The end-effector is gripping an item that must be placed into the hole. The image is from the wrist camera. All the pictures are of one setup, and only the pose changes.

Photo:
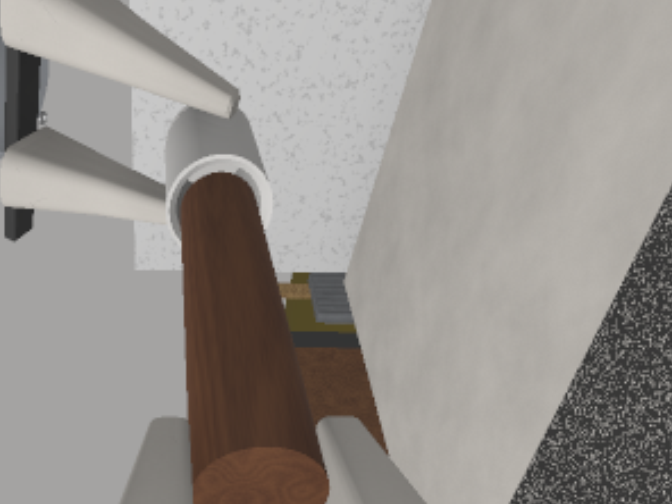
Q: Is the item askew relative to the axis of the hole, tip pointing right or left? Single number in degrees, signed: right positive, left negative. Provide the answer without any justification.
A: 0

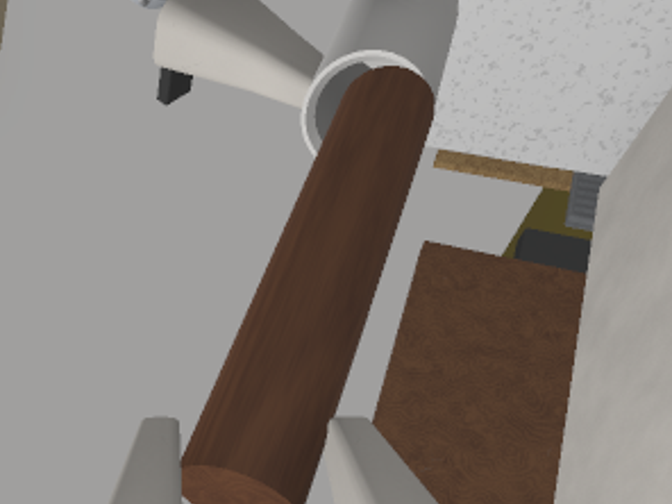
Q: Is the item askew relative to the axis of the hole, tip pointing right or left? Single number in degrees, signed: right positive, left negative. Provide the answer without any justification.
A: 2

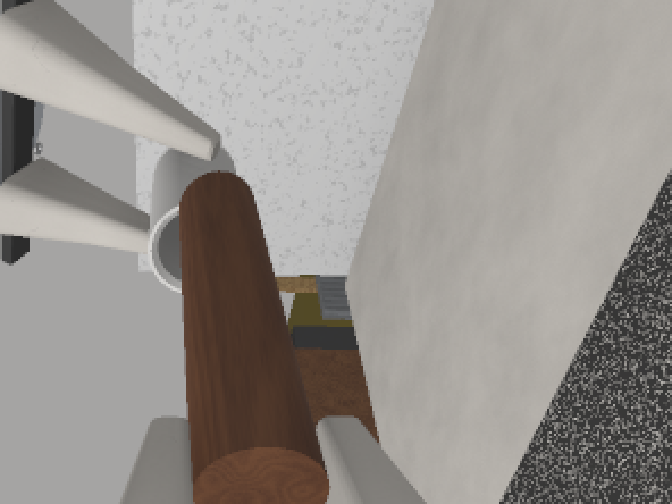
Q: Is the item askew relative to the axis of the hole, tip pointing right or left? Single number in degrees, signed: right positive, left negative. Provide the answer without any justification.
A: -1
